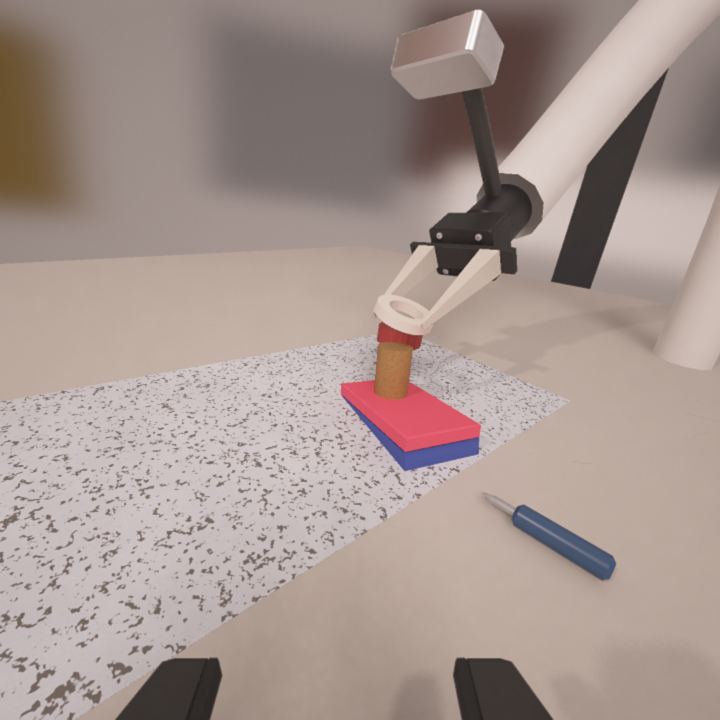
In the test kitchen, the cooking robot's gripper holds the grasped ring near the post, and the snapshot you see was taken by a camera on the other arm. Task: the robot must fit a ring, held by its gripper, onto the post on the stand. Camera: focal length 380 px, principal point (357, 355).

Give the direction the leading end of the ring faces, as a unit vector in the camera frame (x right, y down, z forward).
[-0.32, 0.80, 0.50]
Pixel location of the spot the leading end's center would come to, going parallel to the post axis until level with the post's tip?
(399, 344)
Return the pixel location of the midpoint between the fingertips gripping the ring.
(396, 320)
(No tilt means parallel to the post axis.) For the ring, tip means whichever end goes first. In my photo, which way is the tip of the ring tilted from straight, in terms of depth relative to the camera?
Away from the camera
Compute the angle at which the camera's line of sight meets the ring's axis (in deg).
67.4
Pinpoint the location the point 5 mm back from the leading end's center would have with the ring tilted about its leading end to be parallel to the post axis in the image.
(403, 311)
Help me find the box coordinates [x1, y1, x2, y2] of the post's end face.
[378, 342, 413, 351]
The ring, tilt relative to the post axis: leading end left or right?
left
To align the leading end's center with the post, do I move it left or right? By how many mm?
2.8 mm left
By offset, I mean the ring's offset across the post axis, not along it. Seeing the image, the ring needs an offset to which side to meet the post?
The left
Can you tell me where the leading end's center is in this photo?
(402, 318)
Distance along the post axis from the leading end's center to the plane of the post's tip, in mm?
18.6 mm
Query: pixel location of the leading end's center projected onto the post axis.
(398, 320)
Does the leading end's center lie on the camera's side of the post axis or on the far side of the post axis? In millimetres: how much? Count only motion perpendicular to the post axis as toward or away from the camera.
Can't tell exactly from this view: somewhere between 0.0 mm and 12.0 mm to the far side. I'd look again from closer, or from another side.
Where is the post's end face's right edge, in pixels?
(413, 348)
